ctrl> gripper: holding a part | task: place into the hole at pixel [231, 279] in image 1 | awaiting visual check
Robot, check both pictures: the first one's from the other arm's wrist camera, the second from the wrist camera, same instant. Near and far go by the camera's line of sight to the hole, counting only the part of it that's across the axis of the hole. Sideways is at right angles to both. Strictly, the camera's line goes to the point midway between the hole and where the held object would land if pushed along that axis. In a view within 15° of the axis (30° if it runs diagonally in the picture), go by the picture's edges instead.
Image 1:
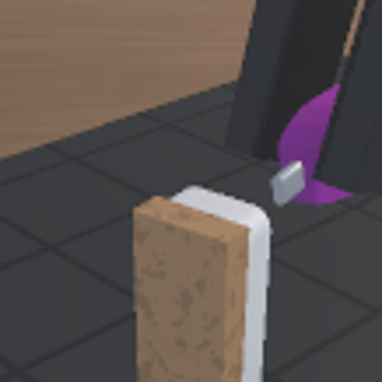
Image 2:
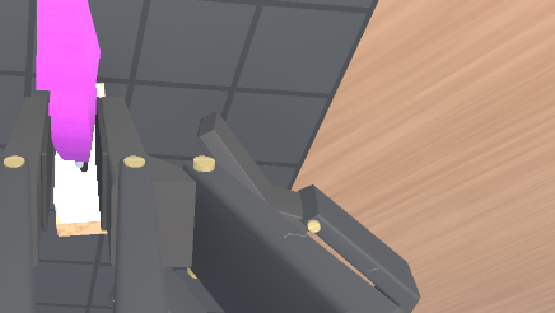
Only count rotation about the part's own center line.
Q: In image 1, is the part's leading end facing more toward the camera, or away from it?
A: Toward
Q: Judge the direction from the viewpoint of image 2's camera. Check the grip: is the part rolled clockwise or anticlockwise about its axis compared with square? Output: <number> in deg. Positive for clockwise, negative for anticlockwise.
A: 8
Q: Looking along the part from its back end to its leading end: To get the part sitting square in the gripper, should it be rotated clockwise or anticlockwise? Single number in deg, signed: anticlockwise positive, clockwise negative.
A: 8
